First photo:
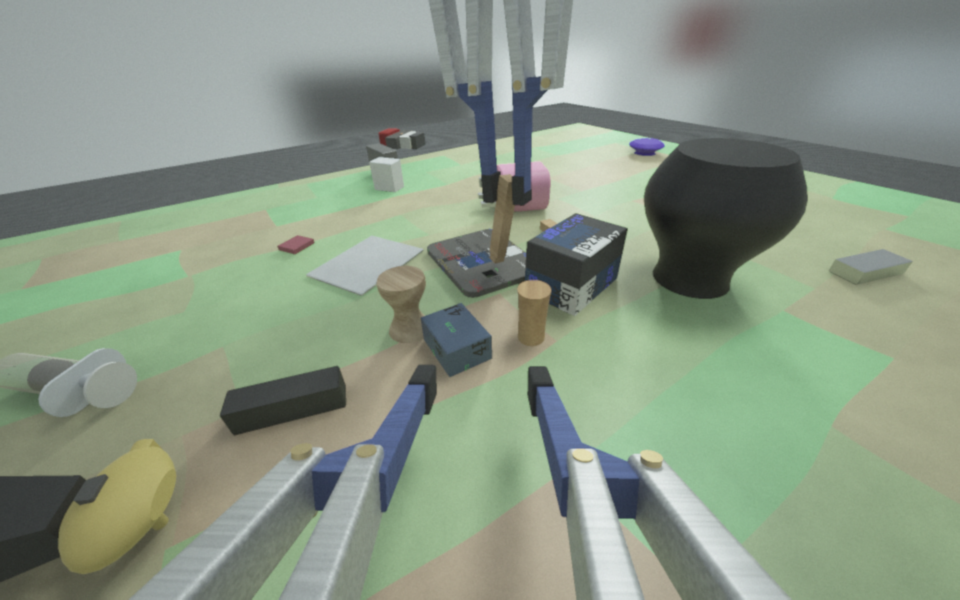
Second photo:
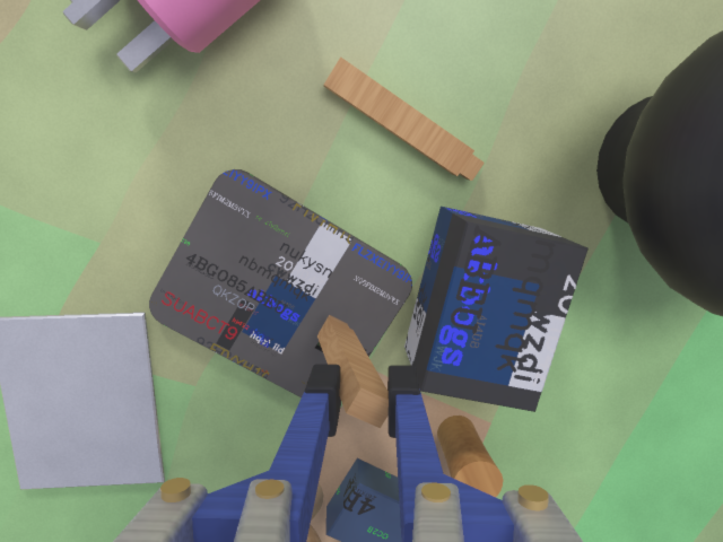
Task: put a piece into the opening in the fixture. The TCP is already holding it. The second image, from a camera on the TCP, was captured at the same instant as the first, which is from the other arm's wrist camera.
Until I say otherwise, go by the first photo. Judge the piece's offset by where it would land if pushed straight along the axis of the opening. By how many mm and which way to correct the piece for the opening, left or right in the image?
5.1 mm left
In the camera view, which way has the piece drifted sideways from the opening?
To the right
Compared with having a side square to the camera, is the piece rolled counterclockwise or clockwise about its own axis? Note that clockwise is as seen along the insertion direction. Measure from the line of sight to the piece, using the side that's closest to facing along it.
counterclockwise
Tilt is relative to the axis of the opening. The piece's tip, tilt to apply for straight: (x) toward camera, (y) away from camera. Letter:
x
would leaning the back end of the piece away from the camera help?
yes
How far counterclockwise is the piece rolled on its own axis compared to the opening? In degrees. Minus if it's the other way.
+1
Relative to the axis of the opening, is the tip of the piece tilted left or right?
left
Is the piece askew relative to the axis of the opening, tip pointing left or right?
left
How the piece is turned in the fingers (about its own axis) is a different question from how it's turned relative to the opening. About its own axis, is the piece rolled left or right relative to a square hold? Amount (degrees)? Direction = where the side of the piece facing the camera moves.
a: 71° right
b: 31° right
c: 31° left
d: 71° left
c
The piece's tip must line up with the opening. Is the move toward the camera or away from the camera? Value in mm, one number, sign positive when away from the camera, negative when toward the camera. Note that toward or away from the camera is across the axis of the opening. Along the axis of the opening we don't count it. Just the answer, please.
-7.0
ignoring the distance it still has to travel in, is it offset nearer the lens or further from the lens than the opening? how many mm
further from the lens, 7.0 mm
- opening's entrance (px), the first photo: (489, 273)
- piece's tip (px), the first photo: (496, 260)
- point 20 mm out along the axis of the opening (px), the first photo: (489, 247)
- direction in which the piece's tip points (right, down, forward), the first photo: [-0.10, 0.75, 0.65]
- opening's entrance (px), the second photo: (330, 344)
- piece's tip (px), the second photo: (332, 327)
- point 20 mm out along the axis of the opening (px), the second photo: (330, 366)
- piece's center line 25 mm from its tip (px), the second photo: (345, 355)
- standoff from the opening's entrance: 6.5 mm
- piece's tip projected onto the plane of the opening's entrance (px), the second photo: (332, 321)
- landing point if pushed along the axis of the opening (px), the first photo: (496, 268)
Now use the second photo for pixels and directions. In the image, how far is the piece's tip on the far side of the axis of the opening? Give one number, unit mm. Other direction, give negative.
-8.6
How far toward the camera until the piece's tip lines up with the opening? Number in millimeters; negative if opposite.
-8.6
